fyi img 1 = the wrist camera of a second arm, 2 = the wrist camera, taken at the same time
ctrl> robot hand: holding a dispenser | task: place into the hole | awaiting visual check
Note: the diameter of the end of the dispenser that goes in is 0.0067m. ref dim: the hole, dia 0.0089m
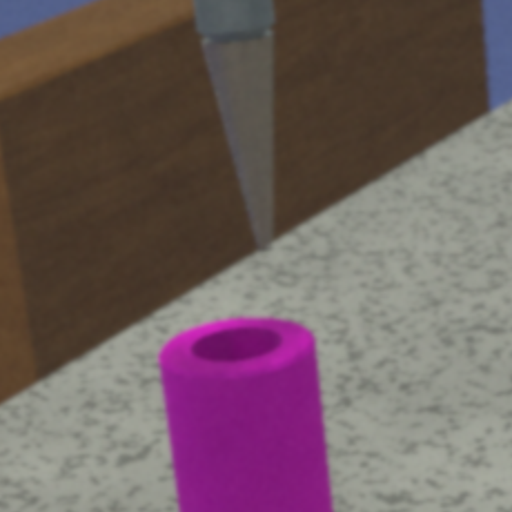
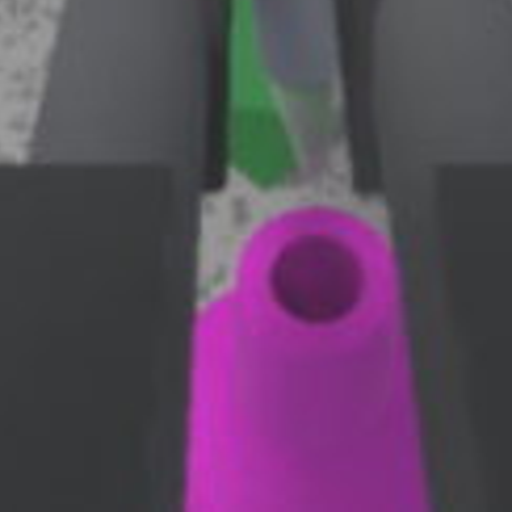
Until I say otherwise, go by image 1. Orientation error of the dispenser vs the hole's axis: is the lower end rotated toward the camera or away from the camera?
toward

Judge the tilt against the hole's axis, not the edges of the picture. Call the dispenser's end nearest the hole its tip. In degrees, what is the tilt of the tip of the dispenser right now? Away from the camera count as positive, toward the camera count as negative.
-5.3°

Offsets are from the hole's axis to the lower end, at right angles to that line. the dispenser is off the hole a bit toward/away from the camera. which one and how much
away, 3.4 mm

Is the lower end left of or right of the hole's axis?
right

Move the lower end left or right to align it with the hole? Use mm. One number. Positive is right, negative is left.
-3.8

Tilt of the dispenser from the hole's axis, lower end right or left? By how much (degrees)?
right, 1.2°

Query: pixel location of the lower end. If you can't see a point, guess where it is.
(265, 249)

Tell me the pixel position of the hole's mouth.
(236, 344)

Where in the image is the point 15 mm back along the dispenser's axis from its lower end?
(245, 95)

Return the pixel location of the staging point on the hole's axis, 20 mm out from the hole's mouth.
(212, 143)

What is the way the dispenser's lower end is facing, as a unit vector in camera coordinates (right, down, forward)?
[0.11, 0.95, 0.31]

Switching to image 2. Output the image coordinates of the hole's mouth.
(317, 278)

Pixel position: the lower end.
(317, 186)

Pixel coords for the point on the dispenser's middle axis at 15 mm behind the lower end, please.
(306, 94)

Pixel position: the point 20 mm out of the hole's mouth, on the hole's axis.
(321, 171)

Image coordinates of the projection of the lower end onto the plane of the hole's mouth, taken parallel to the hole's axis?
(315, 228)

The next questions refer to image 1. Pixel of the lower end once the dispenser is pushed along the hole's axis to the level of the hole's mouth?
(274, 327)

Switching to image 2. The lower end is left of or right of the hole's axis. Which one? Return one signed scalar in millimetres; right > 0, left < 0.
-0.3
